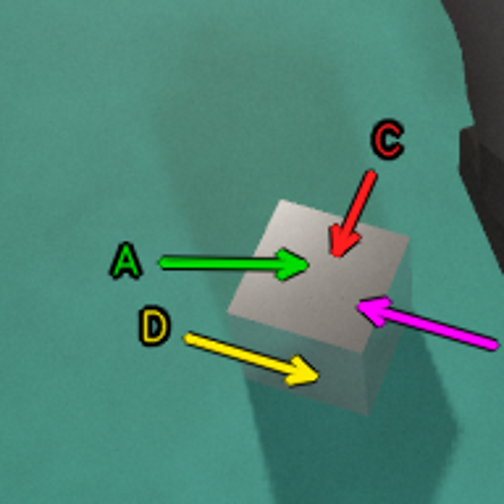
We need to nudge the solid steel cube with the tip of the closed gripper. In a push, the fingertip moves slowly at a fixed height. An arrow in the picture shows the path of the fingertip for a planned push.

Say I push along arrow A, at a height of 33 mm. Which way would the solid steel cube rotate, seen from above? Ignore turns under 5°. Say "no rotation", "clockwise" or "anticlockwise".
clockwise
